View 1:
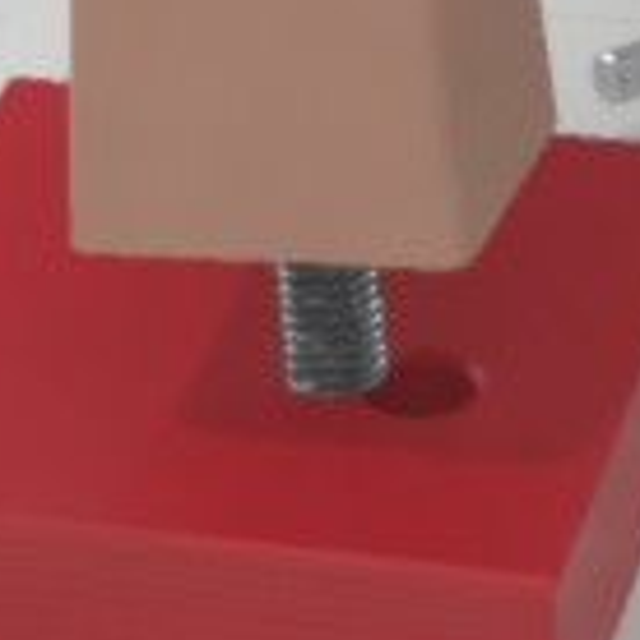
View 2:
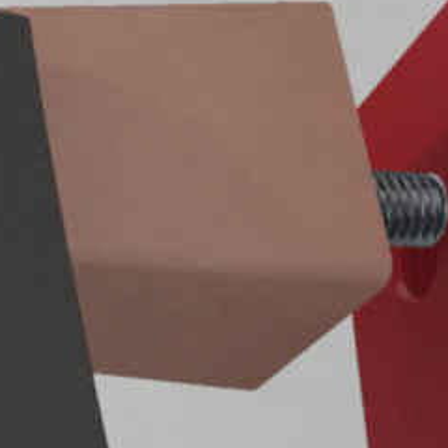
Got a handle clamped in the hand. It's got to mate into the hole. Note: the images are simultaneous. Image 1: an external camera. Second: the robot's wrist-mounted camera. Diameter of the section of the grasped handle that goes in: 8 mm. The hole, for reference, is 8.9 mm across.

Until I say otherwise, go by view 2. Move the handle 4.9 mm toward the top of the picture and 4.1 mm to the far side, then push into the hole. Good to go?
Not yet. That move goes the wrong way. Swing the handle's tail end 3° toward the top of the picture and 6° to the far side, pivoting on its tip. Shift the handle 4.9 mm toward the bottom of the picture and 4.1 mm to the far side. Then push it straight in.
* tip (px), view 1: [337, 377]
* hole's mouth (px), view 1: [420, 382]
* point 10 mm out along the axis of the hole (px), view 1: [418, 272]
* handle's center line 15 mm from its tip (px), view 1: [324, 200]
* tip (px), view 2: [430, 210]
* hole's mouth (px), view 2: [415, 255]
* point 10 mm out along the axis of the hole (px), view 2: [328, 246]
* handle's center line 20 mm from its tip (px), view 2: [257, 202]
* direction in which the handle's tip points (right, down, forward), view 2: [0.96, 0.04, 0.28]
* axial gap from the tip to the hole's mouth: 1.1 mm
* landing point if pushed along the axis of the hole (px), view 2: [439, 211]
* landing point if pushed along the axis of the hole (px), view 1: [337, 389]
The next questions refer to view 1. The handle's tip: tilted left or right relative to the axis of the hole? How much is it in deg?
2° right
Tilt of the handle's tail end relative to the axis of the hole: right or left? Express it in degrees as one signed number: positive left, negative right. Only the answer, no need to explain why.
2
